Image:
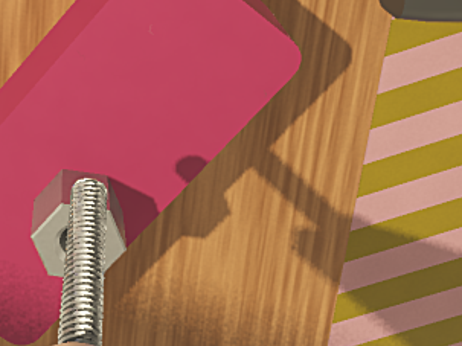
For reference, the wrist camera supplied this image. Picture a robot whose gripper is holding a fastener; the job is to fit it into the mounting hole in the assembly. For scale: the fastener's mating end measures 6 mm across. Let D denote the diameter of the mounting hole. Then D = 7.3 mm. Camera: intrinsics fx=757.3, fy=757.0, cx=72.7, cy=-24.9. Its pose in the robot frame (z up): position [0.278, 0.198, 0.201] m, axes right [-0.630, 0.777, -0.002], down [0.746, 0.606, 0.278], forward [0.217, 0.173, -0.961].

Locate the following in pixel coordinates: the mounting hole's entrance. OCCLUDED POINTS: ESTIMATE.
[78, 244]

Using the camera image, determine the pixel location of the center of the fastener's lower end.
[89, 190]

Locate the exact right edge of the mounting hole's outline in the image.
[98, 244]

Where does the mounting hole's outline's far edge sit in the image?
[79, 261]

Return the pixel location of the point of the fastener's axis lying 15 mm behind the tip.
[84, 269]

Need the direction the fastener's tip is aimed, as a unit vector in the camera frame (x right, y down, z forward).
[0.07, -0.53, 0.85]

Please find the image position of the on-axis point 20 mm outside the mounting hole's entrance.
[79, 321]

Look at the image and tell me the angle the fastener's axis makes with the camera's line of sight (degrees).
48°

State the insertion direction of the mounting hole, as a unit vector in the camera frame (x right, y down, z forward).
[0.00, -0.28, 0.96]

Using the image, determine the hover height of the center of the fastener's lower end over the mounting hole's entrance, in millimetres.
13.6 mm

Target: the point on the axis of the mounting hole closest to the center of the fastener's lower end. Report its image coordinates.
[79, 294]

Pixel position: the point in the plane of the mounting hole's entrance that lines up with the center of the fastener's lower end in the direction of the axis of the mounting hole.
[87, 148]

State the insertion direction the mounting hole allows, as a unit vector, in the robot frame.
[0.00, 0.00, -1.00]

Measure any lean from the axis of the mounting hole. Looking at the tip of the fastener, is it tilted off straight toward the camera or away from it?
Toward

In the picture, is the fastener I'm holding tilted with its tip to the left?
No

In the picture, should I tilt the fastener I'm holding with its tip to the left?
Yes

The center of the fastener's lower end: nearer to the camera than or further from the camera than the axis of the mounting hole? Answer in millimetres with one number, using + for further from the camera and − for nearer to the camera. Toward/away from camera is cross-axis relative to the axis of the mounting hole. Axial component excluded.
-19.9

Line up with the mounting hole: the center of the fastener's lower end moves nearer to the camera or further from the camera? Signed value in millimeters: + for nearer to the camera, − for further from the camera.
-19.9

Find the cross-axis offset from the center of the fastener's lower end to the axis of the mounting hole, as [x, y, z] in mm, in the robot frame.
[16.5, 11.4, 0.0]

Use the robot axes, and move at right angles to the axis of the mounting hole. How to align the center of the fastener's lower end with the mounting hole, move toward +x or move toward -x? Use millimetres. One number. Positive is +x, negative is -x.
16.5

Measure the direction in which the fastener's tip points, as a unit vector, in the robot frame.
[-0.25, -0.12, -0.96]
